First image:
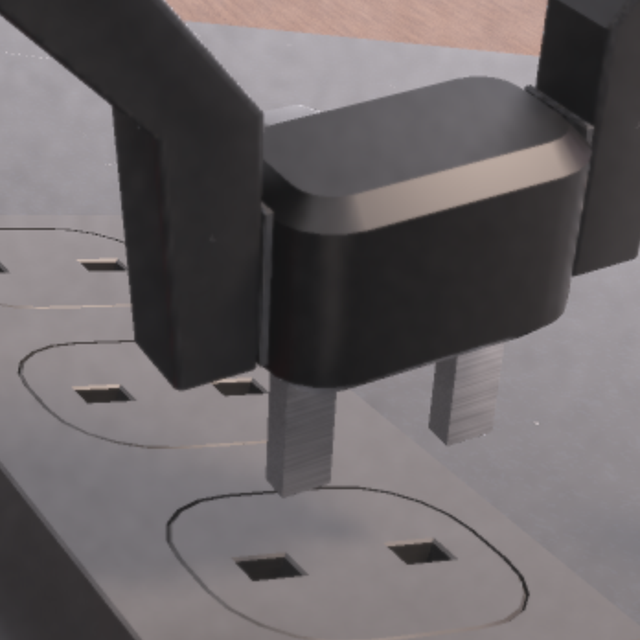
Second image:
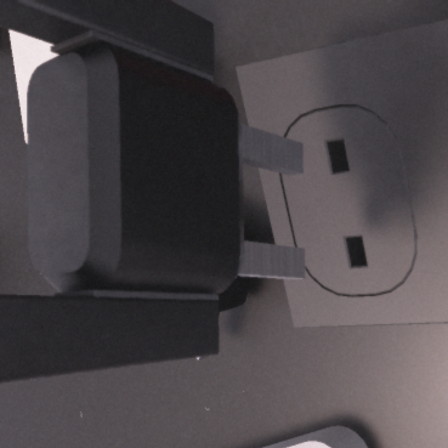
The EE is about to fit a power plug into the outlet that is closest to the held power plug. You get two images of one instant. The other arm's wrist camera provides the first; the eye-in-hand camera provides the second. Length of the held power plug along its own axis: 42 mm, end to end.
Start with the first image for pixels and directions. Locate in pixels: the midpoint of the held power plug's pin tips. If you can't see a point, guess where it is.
(379, 458)
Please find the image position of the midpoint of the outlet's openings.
(346, 558)
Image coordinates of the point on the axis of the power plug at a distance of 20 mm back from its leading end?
(392, 315)
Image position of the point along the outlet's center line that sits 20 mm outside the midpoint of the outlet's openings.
(384, 411)
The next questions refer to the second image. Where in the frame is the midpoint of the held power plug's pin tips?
(299, 212)
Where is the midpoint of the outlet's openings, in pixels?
(346, 205)
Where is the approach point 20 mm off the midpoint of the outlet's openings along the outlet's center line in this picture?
(281, 212)
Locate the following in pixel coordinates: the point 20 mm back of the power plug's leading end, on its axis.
(206, 194)
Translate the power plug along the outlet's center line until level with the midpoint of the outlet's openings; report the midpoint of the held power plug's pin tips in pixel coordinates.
(343, 207)
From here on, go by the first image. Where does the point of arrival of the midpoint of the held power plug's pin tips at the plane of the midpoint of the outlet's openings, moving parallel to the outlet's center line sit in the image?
(353, 561)
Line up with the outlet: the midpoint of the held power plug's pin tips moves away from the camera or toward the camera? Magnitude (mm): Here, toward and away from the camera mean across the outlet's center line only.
0.4 mm away
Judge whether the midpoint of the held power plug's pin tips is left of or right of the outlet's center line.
Right
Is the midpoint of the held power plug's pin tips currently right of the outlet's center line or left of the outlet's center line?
Right
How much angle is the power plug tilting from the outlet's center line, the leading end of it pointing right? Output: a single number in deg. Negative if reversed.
7
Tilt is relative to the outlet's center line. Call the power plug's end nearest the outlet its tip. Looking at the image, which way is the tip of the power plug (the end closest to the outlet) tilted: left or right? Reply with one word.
right
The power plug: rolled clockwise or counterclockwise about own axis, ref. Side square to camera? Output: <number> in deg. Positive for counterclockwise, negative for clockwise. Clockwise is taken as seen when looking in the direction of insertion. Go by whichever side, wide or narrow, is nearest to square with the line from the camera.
34
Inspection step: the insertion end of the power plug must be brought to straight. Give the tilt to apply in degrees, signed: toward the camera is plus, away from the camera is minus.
14°
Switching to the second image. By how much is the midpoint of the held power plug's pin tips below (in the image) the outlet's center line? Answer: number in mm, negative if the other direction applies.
0.4
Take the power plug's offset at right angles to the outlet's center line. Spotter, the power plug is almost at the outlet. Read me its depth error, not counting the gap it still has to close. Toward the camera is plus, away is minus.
-0.8 mm
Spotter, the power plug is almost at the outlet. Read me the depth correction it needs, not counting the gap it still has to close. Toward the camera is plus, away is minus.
+0.8 mm
